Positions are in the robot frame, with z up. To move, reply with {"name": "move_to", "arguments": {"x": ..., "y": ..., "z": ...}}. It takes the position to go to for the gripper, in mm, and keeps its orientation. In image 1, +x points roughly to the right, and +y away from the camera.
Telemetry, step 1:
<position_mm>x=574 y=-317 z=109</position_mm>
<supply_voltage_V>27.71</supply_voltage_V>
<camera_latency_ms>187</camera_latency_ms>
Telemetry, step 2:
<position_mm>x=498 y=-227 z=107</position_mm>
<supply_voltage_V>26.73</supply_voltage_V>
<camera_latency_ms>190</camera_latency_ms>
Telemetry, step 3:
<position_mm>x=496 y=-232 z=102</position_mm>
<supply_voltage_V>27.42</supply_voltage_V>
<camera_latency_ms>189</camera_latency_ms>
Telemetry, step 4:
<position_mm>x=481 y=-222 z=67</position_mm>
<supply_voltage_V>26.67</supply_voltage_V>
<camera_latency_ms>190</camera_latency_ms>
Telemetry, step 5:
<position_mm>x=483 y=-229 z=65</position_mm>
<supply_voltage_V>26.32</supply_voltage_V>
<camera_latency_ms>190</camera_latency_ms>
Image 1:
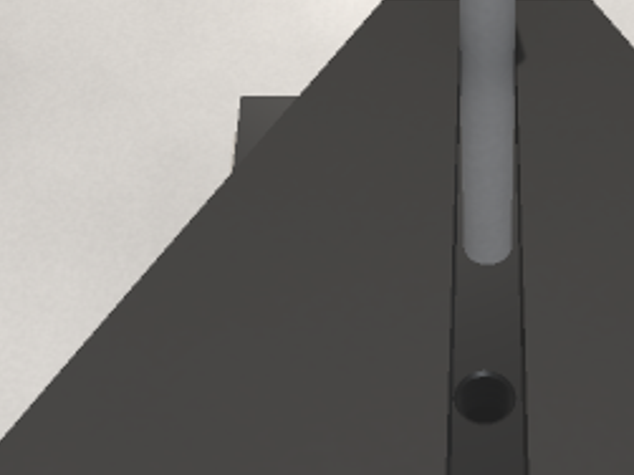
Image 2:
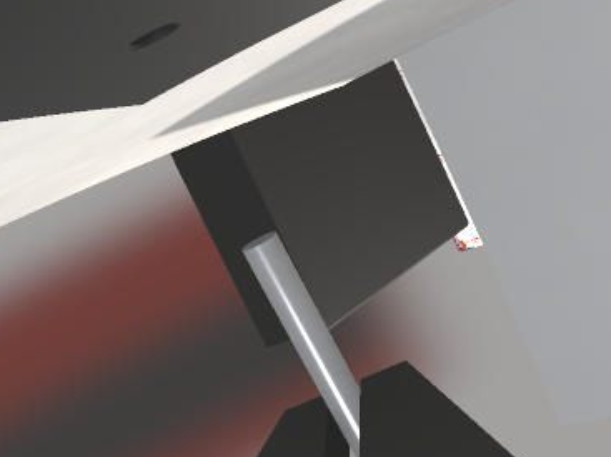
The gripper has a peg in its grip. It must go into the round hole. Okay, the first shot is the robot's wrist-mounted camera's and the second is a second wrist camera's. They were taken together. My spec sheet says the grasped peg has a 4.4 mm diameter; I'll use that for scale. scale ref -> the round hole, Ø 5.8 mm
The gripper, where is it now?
x=483 y=-229 z=65
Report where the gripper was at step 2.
x=498 y=-227 z=107
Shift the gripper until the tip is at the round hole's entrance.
{"name": "move_to", "arguments": {"x": 483, "y": -232, "z": 39}}
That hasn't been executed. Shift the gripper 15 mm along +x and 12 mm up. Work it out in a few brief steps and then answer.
Now at x=483 y=-229 z=65
Move by x=15 y=0 z=12
x: 483 + 15 = 498
y: -229 + 0 = -229
z: 65 + 12 = 77
=> {"name": "move_to", "arguments": {"x": 498, "y": -229, "z": 77}}
